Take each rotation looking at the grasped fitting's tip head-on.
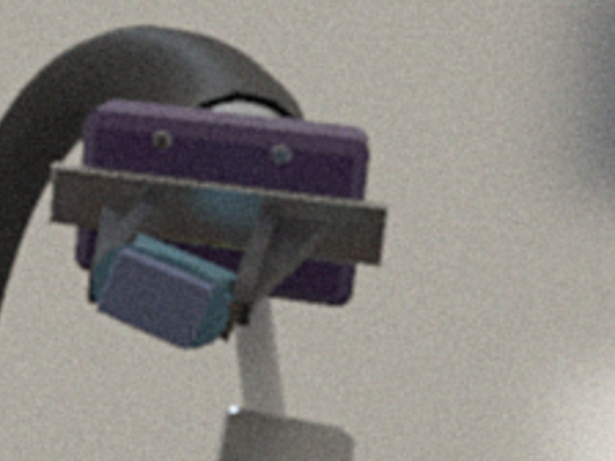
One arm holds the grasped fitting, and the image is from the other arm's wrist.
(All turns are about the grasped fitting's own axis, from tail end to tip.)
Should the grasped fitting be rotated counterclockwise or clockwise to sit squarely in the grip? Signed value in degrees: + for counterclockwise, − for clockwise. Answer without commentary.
15
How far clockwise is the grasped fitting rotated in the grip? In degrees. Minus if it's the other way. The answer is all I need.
15
